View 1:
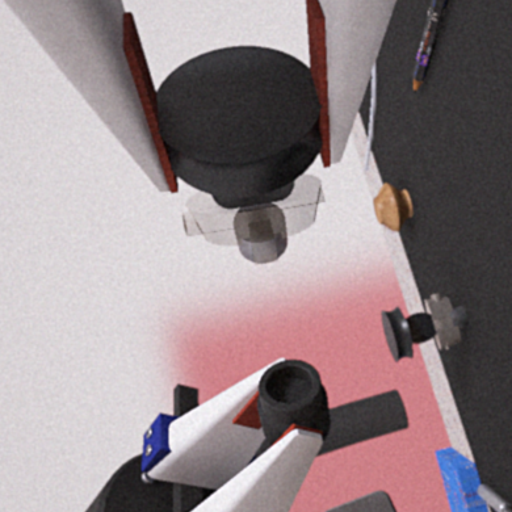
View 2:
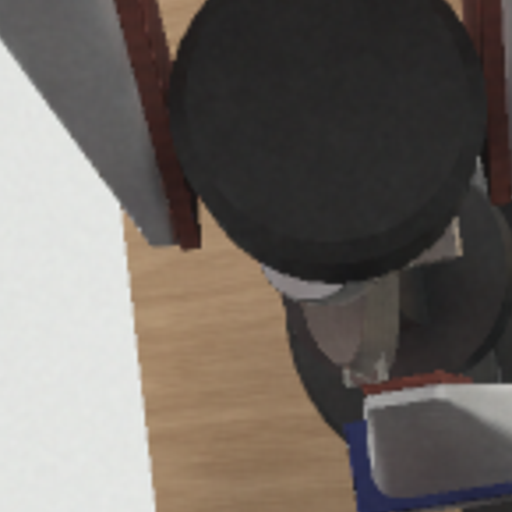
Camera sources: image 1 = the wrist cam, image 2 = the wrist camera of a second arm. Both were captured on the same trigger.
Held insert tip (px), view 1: (263, 244)
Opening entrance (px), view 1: (289, 383)
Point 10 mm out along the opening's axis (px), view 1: (286, 363)
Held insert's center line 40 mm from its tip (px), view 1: (243, 133)
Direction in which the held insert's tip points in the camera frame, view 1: [0.04, 0.55, 0.83]
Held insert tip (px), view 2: (308, 246)
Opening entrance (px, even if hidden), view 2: (337, 161)
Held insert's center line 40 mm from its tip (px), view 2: (392, 271)
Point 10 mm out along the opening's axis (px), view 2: (340, 181)
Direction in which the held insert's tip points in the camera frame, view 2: [-0.17, 0.02, -0.99]
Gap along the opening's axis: 53.7 mm
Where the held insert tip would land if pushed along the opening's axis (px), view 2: (280, 164)
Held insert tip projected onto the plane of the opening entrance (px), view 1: (286, 371)
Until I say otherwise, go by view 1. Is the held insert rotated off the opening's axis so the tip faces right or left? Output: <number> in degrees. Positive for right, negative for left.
0
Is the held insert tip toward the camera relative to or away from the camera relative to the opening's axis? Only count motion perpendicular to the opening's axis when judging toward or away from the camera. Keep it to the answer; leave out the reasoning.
Away
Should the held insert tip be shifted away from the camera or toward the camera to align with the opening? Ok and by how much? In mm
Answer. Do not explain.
Toward, 4.9 mm
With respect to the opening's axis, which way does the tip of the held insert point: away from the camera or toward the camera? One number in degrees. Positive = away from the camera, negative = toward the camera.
15
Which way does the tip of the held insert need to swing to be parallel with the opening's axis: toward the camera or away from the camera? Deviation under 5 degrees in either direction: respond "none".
Toward
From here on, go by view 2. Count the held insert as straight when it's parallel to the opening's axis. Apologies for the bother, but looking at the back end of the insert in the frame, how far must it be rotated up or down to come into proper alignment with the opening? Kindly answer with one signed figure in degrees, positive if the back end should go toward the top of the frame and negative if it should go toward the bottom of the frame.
-2°
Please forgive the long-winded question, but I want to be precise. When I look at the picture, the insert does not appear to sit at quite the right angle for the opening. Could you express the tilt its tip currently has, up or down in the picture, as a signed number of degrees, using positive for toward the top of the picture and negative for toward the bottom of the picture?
-2°
